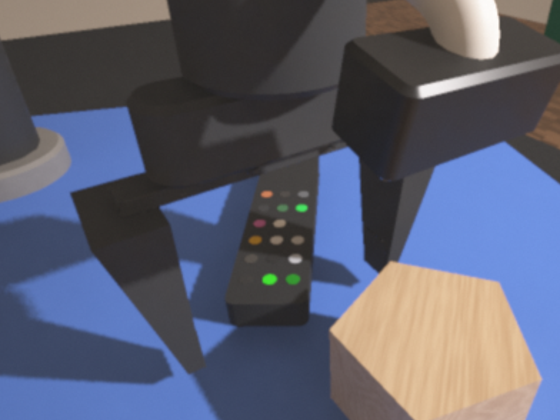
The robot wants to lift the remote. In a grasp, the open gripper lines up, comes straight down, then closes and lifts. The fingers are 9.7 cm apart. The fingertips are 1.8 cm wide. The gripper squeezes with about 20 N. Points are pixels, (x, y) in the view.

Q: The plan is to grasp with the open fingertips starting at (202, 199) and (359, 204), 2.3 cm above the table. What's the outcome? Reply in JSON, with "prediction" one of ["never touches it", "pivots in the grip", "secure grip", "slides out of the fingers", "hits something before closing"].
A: {"prediction": "never touches it"}
